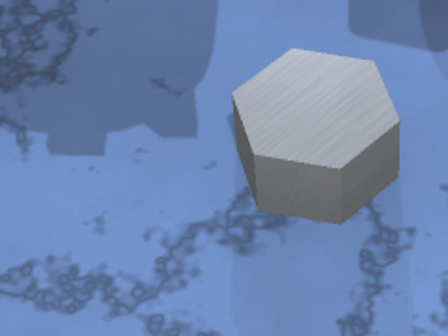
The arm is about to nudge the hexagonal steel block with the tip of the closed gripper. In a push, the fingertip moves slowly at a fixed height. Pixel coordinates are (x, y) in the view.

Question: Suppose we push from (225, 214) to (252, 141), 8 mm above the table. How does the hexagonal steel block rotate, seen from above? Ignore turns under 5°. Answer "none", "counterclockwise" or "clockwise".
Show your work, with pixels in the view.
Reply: In the view, it goes mostly up.
The center of mass is at (316, 135). Projected to the push's height, it's at (316, 148).
The push's line passes left of the center of mass.
Pushing up, left of the center of mass, turns it clockwise.
Answer: clockwise
